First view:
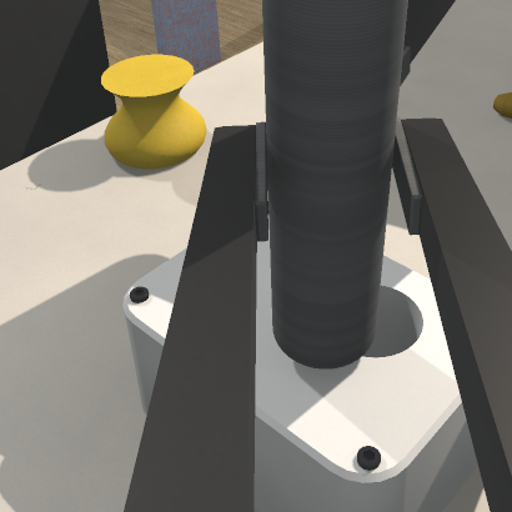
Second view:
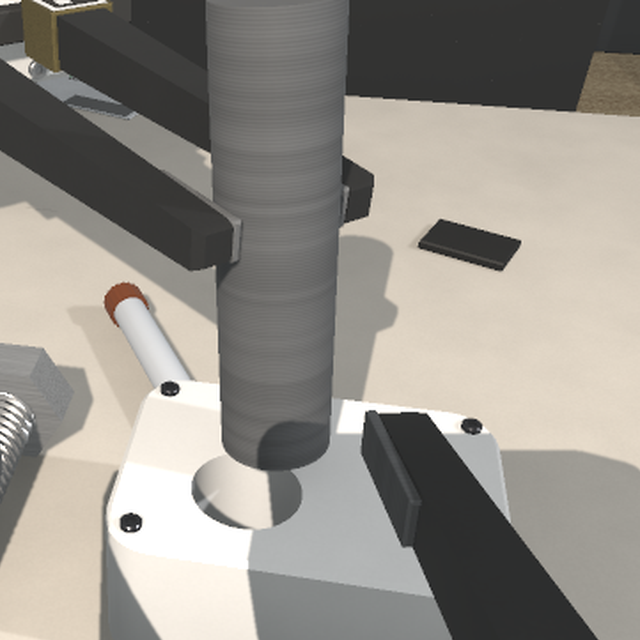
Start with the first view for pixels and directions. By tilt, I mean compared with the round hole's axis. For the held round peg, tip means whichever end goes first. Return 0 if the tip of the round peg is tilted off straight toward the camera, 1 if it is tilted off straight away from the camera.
1

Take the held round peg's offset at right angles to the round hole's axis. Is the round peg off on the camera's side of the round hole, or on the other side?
the camera's side

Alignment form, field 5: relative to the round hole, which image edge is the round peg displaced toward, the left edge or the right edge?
Left edge

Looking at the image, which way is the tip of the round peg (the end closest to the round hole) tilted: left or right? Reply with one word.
left
